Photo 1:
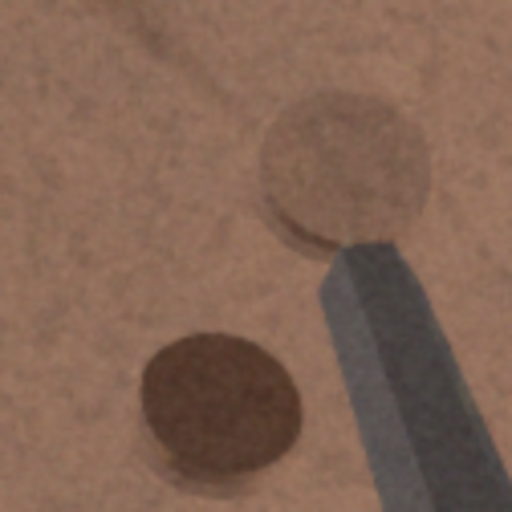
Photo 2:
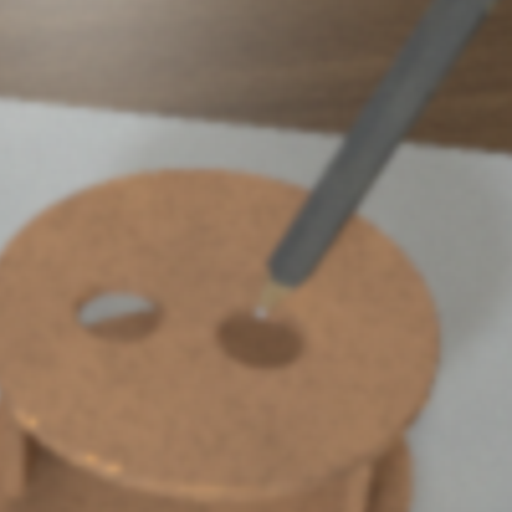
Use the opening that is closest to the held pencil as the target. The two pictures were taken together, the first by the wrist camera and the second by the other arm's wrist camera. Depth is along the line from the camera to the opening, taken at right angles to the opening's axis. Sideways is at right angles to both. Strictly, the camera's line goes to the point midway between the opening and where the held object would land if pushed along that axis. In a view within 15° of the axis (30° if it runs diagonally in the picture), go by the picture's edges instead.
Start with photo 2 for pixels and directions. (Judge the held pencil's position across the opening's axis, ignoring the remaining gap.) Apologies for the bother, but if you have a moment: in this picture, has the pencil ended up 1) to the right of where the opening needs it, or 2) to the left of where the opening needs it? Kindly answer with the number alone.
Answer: 2
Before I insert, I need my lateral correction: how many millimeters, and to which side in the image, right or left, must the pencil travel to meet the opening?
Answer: 1.3 mm, right
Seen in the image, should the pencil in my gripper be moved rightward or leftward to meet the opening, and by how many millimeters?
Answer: Rightward, 1.3 mm
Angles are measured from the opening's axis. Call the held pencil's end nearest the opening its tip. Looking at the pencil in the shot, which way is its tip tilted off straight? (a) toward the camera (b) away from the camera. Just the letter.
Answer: b
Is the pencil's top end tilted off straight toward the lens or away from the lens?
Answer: Toward the lens, 12 degrees.
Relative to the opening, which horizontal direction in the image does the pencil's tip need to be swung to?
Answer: Right
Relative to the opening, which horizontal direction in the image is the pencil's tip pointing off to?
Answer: Left
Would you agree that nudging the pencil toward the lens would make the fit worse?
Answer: Yes
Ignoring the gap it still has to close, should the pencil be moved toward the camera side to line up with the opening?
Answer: No
